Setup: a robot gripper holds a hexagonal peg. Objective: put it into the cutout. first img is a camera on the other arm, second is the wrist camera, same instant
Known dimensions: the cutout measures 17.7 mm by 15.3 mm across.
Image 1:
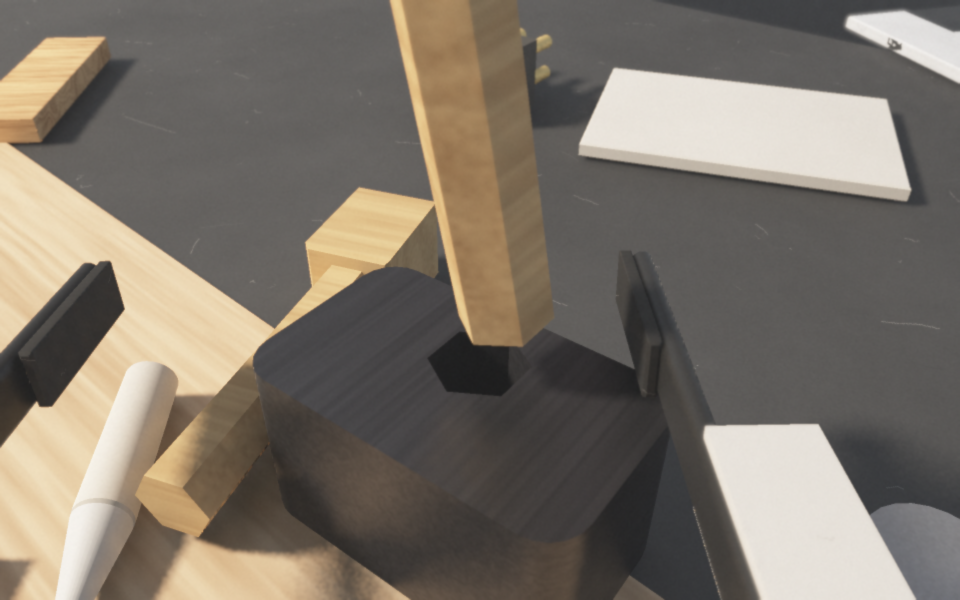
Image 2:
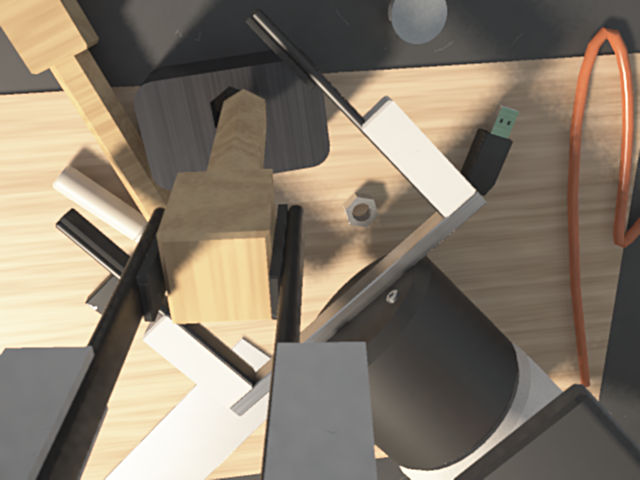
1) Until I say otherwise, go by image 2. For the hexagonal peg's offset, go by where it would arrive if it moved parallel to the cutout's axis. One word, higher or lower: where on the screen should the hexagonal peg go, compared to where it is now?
lower
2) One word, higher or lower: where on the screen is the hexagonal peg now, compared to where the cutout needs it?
higher
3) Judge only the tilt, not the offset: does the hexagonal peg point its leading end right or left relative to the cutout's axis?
Right
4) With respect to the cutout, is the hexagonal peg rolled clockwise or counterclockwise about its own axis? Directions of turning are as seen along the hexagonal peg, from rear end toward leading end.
Clockwise
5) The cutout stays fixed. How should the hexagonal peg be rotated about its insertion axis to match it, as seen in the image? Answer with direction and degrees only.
counterclockwise 6 degrees
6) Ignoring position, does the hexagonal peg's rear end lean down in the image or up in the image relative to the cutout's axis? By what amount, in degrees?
Down, 8°
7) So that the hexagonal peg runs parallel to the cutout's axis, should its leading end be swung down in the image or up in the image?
Down
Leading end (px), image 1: [506, 316]
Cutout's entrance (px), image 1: [479, 362]
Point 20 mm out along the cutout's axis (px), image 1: [480, 263]
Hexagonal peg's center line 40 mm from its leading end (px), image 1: [465, 78]
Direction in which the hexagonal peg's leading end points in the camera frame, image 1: [0.15, 0.76, 0.63]
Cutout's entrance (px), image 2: [234, 111]
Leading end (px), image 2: [245, 111]
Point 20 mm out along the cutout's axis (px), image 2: [234, 124]
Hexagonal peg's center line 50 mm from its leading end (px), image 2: [235, 178]
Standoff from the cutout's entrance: 10.7 mm
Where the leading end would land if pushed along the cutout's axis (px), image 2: [244, 105]
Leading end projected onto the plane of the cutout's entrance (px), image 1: [504, 367]
